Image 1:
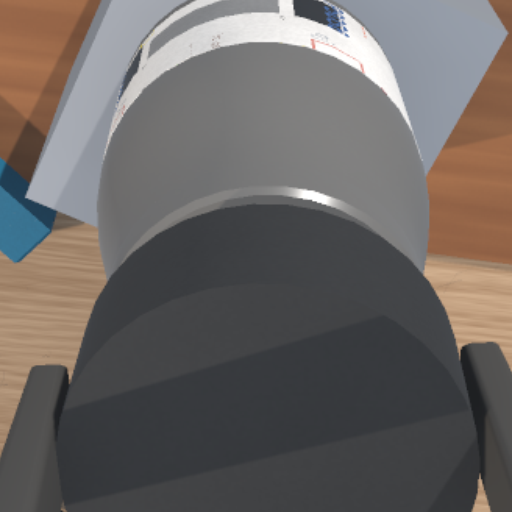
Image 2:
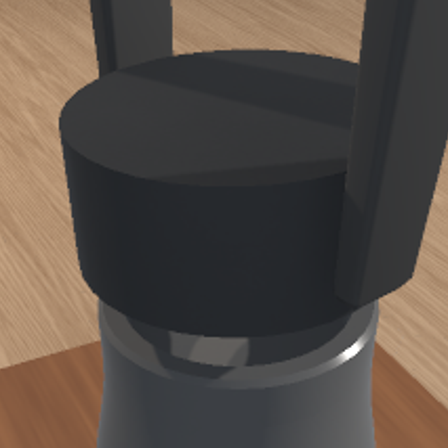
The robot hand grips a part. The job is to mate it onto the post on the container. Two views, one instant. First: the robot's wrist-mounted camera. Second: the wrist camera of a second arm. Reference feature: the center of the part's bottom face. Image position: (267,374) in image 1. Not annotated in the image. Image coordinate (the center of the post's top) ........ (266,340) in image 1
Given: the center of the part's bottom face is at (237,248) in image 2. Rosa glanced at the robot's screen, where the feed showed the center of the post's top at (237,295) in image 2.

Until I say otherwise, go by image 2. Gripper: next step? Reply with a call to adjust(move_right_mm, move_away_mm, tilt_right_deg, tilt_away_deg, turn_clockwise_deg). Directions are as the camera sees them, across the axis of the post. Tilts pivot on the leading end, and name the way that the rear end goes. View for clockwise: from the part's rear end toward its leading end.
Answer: adjust(0.0, 0.0, 1, -2, 0)
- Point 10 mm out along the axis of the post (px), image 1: (268,378)
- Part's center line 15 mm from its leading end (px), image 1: (266,436)
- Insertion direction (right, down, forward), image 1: [0.04, -0.40, 0.92]
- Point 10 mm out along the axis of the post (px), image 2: (238,242)
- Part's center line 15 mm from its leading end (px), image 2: (237,157)
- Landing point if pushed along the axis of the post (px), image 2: (237,295)
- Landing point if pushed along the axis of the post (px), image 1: (266,340)
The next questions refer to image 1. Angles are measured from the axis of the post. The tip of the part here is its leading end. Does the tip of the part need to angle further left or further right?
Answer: Further left
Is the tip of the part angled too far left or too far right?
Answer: Too far right
